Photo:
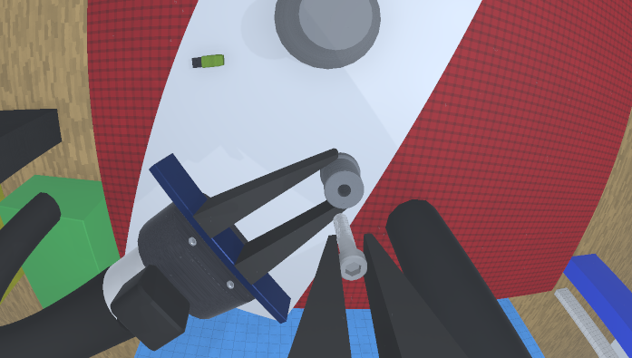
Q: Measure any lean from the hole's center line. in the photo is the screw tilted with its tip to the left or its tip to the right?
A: left
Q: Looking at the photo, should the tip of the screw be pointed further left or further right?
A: It should be pointed further right.
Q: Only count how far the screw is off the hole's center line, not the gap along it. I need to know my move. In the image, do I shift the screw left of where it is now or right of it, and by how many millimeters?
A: Right of it, 4.2 mm
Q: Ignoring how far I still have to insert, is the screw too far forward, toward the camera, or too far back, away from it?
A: It's too far back.
